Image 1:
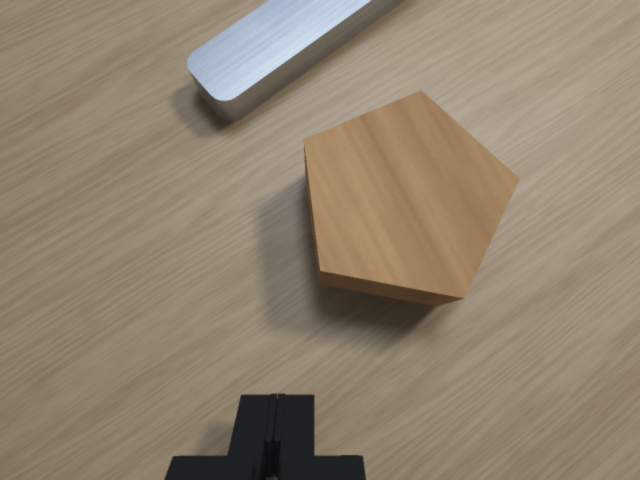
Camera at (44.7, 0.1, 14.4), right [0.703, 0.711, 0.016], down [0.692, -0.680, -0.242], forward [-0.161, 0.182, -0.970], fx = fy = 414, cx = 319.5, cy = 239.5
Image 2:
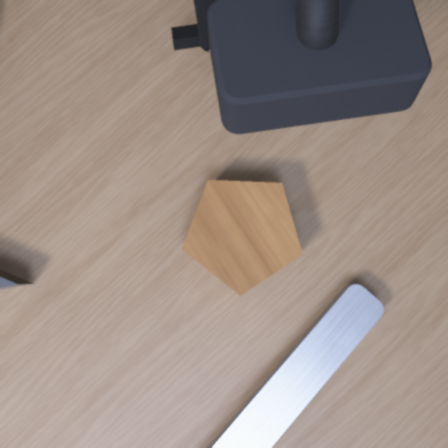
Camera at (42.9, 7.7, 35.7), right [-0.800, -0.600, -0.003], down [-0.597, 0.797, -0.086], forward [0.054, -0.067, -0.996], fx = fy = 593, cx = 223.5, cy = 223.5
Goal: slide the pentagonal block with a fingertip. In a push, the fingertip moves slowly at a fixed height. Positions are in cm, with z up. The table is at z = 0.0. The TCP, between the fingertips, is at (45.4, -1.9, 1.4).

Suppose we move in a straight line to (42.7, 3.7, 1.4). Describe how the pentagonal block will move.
It slides, and turns clockwise by about 10° (seen from above).
